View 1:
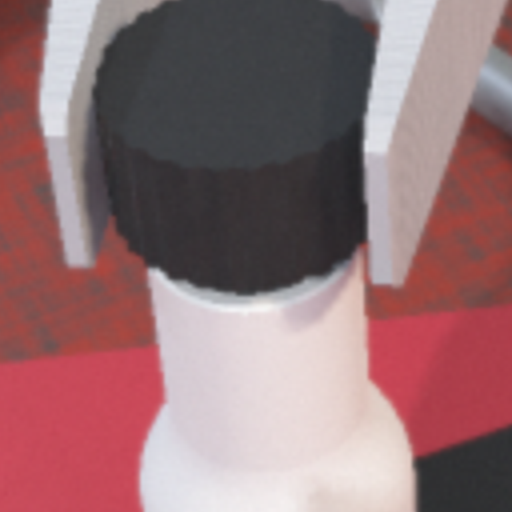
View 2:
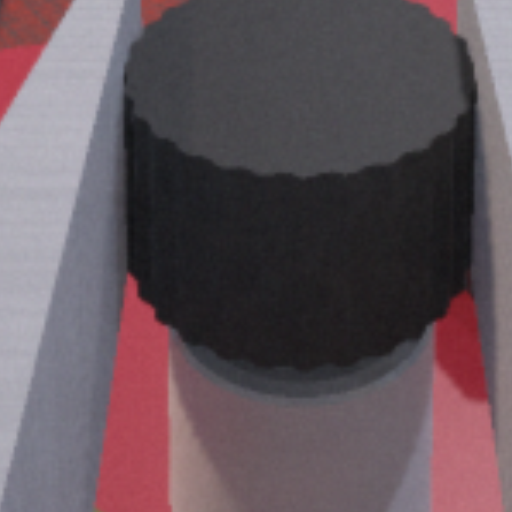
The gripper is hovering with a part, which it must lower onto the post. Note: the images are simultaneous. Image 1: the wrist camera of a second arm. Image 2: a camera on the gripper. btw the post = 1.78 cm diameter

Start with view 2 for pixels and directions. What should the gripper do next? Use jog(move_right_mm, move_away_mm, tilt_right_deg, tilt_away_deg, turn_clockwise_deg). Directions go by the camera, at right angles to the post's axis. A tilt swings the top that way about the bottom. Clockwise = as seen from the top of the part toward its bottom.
jog(0.2, 0.0, 0, 0, 0)
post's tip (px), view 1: (252, 231)
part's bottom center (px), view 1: (250, 193)
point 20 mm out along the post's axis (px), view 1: (233, 45)
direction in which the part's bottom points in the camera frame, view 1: [0.06, 0.75, 0.65]
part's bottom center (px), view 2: (299, 241)
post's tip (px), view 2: (301, 299)
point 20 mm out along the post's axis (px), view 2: (301, 25)
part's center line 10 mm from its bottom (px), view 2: (299, 105)
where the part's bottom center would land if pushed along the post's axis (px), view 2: (298, 299)
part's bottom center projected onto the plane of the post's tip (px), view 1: (254, 232)
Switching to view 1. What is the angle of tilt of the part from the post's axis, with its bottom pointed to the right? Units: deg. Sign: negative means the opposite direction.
0
